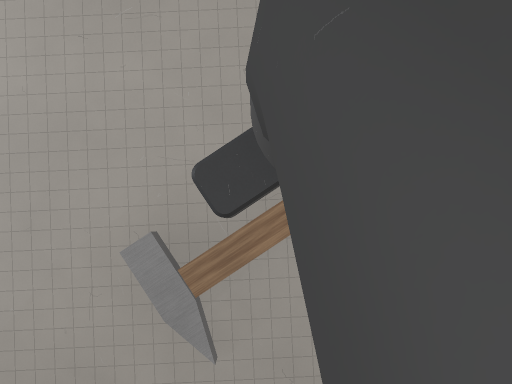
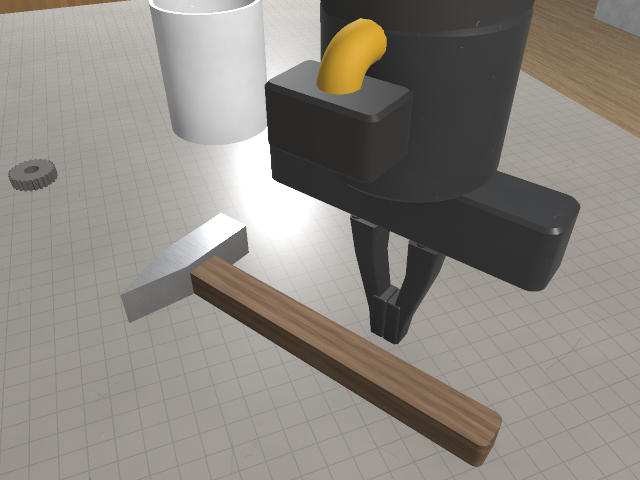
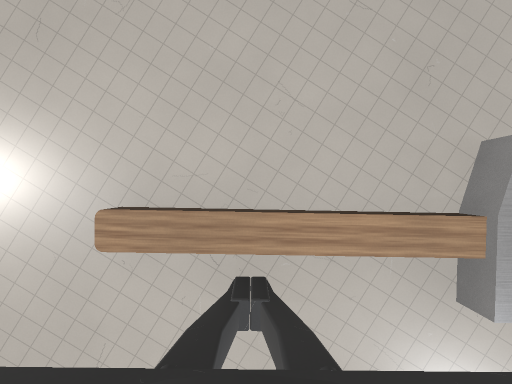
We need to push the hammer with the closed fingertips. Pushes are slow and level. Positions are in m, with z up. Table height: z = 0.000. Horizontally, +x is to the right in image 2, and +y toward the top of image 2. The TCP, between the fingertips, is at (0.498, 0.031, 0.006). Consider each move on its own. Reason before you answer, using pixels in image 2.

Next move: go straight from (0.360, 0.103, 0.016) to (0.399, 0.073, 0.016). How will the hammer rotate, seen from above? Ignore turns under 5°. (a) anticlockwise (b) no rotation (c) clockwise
Center of mass: (209, 269)
Path: (158, 234) to (214, 266)
The line of the push goes through the center of mass.
That leaves almost no lever to turn it.
Answer: b

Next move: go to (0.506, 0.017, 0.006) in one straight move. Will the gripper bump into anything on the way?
Path of the gripper's tip: (388, 331) to (406, 351)
Height above the table: 0.006 m to 0.006 m
Nothing is in the way.
Answer: No.

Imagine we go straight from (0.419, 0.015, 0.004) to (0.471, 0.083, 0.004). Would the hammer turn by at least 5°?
Center of mass: (209, 269)
Path: (237, 358) to (336, 269)
Looking along the push, its line passes 0.056 m right of the center of mass.
Pushing on the right turns it counterclockwise.
Answer: Yes.

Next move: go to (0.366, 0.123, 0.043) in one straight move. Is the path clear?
Path of the gripper's tip: (388, 331) to (167, 181)
Height above the table: 0.006 m to 0.043 m
Nothing is in the way.
Answer: Yes.

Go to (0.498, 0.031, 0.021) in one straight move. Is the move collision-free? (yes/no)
Path of the gripper's tip: (388, 331) to (390, 311)
Height above the table: 0.006 m to 0.021 m
Nothing is in the way.
Answer: yes

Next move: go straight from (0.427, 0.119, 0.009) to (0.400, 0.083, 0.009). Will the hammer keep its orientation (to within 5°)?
Center of mass: (209, 269)
Path: (268, 227) to (218, 263)
Looking along the push, its line passes 0.001 m right of the center of mass.
That leaves almost no lever to turn it.
Answer: Yes
